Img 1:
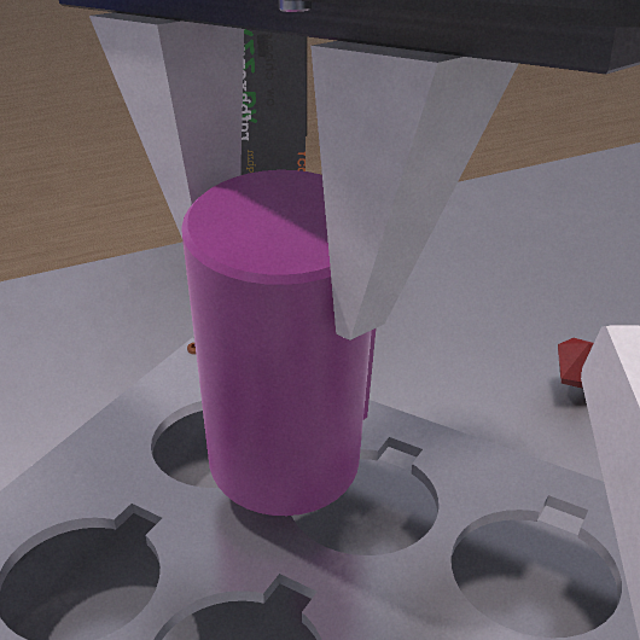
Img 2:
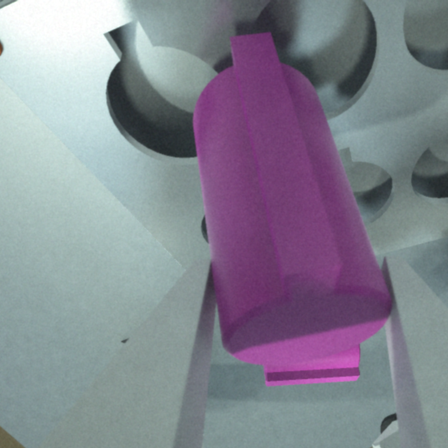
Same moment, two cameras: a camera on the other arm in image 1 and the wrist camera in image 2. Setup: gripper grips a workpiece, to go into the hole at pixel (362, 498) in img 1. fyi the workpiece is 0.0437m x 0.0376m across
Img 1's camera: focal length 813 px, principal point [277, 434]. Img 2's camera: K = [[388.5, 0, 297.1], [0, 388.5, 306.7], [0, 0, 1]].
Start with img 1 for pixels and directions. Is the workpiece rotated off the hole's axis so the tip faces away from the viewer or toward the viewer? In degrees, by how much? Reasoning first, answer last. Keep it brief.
If it were straight, the workpiece would be seen about 48° from end-on
It's seen about 41° from end-on
Its tail end leans 48 - 41 = 7° toward the viewer, so its tip points away from the viewer
Answer: 7° away
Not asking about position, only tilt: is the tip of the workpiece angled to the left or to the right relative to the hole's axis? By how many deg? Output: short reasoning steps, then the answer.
Tip at [284, 458]
50 mm back along its center line: [282, 300]
If it were straight, that would be at [279, 282]
The difference has a component of 4.4 px to the right
At about 4.78 px/mm, that's 4.4 / 4.78 = 0.9 mm
Its tail end leans asin(0.9 / 50) = 1° that way, so its tip points to the left
Answer: 1° left
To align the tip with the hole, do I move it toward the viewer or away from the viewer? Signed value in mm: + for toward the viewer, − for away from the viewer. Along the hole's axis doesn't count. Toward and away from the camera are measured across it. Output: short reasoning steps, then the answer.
Img 1: tip at [284, 458], hole at [362, 498]
Img 2: tip at [258, 122], hole at [313, 62]
Let g be the gap along the axis, d the offset away from img 1's camera, and s the offset to the right in img 1
s ≈ -20.0 mm
In img 1 it looks 8.7 mm out along the axis: 0.71 g + 0.7 d + 0.05 s = 8.7
In img 2 it looks 9.9 mm out along the axis: 0.47 g - 0.76 d - 0.45 s = 9.9
Solving: g = 9.2 mm, d = 4.5 mm
Answer: 4.5
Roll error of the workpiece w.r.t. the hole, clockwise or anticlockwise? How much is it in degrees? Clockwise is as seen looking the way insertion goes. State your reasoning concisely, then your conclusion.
Across its tip, its midline runs from [220, 502] to [342, 418]
Matched to the hole, that would run from [238, 514] to [325, 408]
So it's rolled about 16° clockwise
Answer: 16° clockwise
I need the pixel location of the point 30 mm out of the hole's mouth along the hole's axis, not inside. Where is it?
[368, 405]
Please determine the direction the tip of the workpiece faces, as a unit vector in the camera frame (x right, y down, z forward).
[0.01, 0.67, 0.74]
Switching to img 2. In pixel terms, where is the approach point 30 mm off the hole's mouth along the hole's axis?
[328, 127]
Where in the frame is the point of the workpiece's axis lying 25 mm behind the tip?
[273, 184]
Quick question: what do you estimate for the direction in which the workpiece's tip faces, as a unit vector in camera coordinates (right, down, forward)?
[-0.21, -0.88, 0.44]
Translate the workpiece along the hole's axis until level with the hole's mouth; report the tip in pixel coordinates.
[256, 104]
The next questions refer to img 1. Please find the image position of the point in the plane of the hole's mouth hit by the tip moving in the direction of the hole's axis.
[284, 485]
